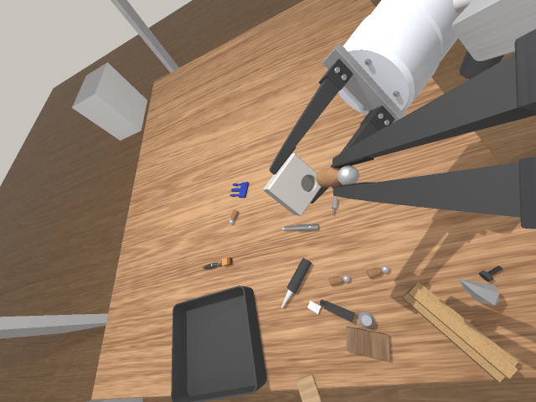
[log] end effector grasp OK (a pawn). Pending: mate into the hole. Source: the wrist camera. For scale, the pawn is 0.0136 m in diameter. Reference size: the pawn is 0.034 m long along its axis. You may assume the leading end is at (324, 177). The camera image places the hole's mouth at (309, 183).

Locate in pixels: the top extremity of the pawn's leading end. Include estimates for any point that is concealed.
(323, 169)
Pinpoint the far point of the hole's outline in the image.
(316, 181)
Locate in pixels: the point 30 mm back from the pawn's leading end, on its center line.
(350, 175)
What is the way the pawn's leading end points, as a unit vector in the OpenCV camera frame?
[-0.26, -0.06, 0.96]
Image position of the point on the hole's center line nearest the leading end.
(321, 181)
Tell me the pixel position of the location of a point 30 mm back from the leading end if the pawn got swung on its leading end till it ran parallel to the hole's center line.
(351, 173)
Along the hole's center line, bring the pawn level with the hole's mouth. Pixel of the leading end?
(311, 180)
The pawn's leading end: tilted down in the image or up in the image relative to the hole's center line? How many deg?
Up, 3°
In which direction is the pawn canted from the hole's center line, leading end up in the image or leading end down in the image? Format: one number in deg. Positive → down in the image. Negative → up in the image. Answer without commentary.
-3
